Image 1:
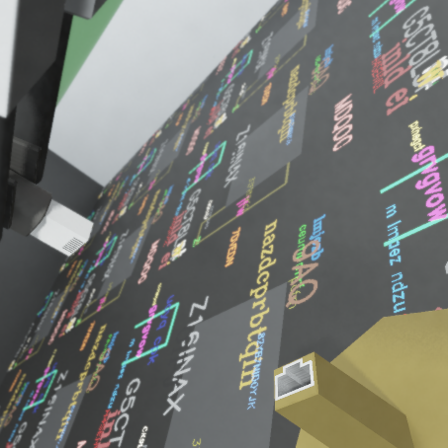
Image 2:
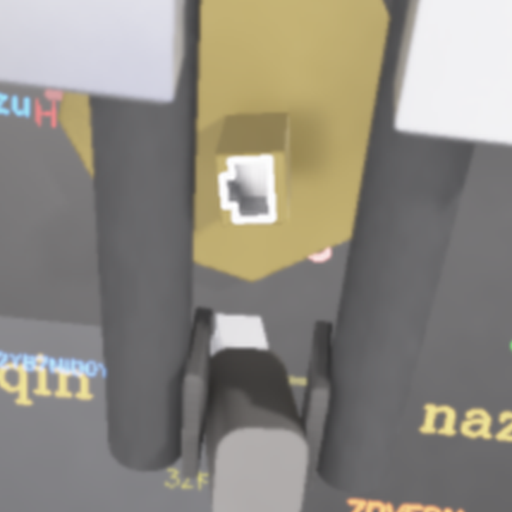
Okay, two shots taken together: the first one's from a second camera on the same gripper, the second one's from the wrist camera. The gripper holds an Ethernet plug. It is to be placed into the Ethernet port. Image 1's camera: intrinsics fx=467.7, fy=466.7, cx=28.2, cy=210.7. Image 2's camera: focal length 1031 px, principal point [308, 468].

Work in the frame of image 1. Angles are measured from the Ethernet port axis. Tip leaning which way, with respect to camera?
Away from the camera.

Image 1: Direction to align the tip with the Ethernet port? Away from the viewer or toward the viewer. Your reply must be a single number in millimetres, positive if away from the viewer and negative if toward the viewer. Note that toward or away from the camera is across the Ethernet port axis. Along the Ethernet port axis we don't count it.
0.5

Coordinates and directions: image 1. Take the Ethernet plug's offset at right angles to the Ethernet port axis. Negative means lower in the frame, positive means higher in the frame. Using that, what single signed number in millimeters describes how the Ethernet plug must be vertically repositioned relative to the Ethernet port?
+1.4 mm

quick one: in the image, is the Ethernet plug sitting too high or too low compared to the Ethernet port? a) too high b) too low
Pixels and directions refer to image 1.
b

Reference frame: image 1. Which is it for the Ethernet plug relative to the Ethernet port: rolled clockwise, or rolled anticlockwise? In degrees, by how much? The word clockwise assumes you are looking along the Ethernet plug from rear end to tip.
9 deg clockwise

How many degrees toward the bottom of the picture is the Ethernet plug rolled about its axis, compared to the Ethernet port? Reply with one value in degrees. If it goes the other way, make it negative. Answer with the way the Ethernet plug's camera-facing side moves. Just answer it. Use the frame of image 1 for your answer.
9
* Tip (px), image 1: [81, 240]
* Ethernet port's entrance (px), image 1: [293, 380]
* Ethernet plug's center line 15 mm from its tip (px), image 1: [39, 216]
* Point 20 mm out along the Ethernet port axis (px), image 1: [241, 344]
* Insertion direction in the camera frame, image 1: [0.82, 0.57, 0.03]
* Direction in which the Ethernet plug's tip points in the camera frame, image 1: [0.86, 0.49, 0.15]
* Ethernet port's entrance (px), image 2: [252, 190]
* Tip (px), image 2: [235, 349]
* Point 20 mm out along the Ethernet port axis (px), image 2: [247, 220]
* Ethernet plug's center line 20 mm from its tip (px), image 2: [246, 408]
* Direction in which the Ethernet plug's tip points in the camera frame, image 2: [-0.14, -0.51, 0.85]
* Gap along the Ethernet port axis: 79.5 mm
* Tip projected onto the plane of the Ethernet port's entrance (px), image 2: [258, 193]
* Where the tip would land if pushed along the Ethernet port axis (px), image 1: [291, 384]

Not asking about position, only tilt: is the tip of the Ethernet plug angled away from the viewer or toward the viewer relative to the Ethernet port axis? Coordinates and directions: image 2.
Away

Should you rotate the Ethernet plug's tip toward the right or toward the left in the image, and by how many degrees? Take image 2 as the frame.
Toward the right, 8°
